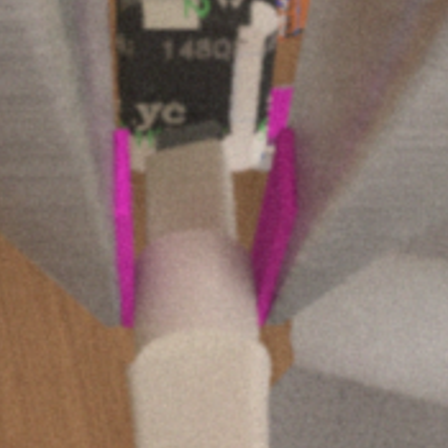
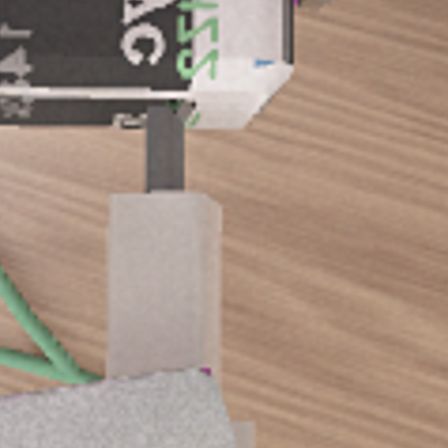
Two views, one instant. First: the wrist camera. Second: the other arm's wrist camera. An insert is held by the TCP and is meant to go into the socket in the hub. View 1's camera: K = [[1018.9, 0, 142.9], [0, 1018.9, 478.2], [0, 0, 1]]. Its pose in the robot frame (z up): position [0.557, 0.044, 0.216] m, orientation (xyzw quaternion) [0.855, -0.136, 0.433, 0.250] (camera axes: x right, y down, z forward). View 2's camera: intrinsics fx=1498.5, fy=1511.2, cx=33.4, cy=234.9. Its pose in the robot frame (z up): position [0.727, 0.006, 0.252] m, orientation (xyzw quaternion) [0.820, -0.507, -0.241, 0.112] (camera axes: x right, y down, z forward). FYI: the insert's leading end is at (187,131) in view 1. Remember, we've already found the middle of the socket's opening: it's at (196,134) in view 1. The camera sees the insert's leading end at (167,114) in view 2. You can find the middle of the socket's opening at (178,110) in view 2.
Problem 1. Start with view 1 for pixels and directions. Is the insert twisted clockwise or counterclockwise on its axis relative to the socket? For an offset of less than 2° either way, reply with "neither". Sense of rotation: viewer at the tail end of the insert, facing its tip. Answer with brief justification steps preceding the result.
Across its tip, its midline runs from (158,137) to (216,124)
Matched to the socket, that would run from (157,131) to (217,130)
So it's rolled about 16° counterclockwise
Answer: Counterclockwise
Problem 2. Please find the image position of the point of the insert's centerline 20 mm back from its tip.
(191,240)
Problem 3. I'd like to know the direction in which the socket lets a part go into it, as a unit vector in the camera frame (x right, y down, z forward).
[-0.01, -0.86, 0.50]
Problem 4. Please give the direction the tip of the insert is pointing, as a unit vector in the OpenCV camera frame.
[-0.01, -0.86, 0.50]
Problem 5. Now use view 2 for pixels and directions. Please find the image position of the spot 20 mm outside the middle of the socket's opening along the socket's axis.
(176,353)
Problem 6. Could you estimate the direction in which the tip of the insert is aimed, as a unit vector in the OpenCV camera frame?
[0.02, -0.99, 0.11]
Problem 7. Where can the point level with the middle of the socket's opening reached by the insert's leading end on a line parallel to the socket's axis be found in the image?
(167,113)
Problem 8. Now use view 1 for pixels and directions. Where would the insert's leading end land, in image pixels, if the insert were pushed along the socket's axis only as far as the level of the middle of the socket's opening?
(187,130)
